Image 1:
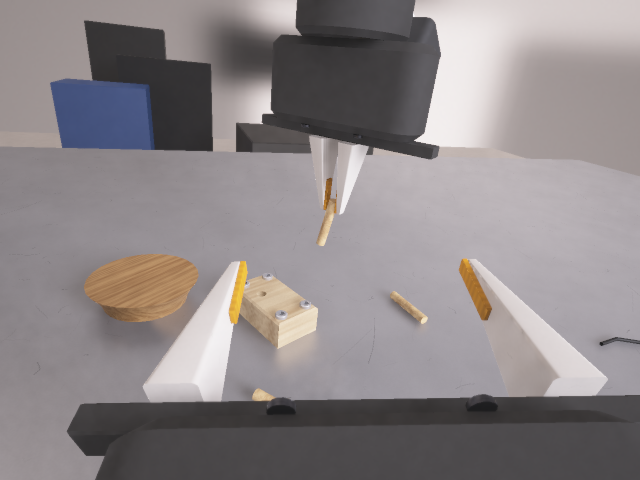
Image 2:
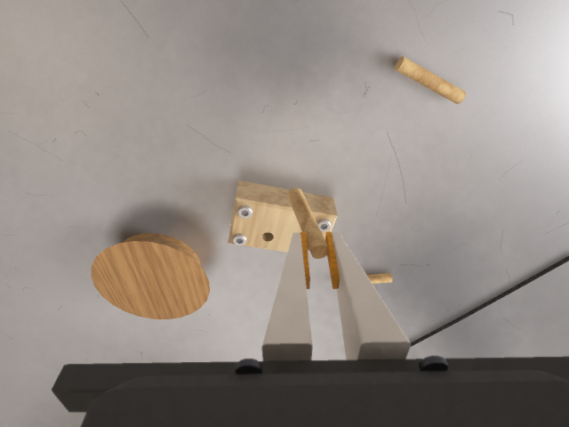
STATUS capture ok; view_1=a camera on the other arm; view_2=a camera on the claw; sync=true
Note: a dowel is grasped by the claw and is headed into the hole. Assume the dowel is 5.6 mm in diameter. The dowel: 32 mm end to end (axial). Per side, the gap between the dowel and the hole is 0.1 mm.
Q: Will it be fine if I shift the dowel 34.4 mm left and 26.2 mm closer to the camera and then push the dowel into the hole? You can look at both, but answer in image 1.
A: No. Swing the dowel's back end 9° left and 7° farther from the camera, pivoting on its tip. Then make that move, and guide it straight in.
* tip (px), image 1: [320, 243]
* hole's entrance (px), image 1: [261, 293]
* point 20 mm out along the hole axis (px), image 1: [262, 264]
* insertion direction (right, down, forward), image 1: [-0.10, 0.90, 0.42]
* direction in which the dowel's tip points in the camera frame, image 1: [-0.26, 0.82, 0.50]
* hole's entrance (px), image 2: [267, 236]
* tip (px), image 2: [295, 194]
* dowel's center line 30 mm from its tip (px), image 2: [318, 248]
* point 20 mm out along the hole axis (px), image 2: [266, 266]
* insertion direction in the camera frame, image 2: [-0.01, -0.60, 0.80]
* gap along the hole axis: 24.1 mm
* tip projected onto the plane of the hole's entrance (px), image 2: [292, 162]
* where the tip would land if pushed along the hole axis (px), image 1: [316, 275]
